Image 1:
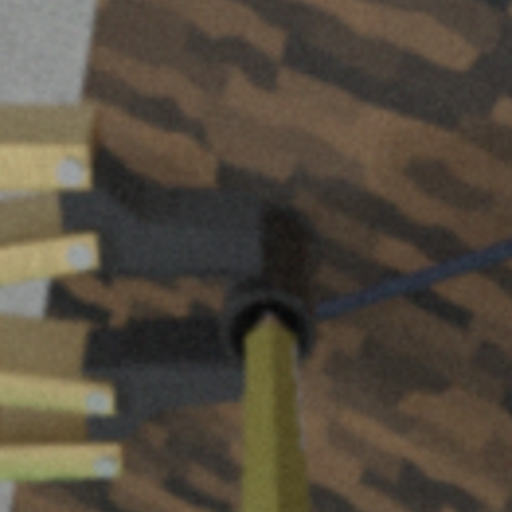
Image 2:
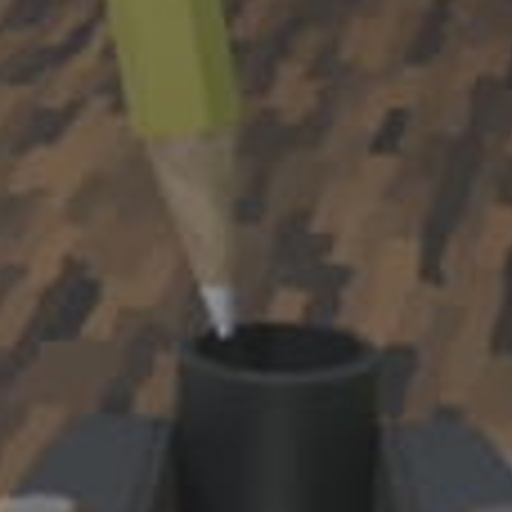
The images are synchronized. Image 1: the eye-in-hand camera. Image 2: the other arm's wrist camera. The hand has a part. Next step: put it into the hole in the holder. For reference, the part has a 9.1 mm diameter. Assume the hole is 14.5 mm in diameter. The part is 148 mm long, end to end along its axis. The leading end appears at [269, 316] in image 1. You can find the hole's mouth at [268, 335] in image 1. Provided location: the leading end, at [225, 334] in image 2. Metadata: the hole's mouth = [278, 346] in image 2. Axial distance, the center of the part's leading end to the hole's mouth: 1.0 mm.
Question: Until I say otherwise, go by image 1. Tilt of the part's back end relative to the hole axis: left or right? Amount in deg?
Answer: right, 1 degree
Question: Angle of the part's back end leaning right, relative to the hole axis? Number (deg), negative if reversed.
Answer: 1
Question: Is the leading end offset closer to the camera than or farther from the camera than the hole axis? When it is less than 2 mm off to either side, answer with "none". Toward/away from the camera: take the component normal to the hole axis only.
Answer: closer
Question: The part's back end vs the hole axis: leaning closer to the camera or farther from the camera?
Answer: closer
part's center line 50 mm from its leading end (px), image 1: [272, 424]
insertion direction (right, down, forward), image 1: [0.01, -0.61, 0.79]
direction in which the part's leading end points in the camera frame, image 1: [-0.02, -0.45, 0.89]
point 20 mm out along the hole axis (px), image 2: [283, 111]
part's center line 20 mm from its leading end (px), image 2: [182, 100]
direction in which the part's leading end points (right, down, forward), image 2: [0.17, 0.96, 0.23]
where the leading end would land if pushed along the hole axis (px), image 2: [225, 345]
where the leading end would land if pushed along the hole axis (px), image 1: [269, 313]
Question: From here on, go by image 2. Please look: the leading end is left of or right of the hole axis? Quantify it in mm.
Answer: left, 4 mm
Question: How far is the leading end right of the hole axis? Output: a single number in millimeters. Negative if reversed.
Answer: -4
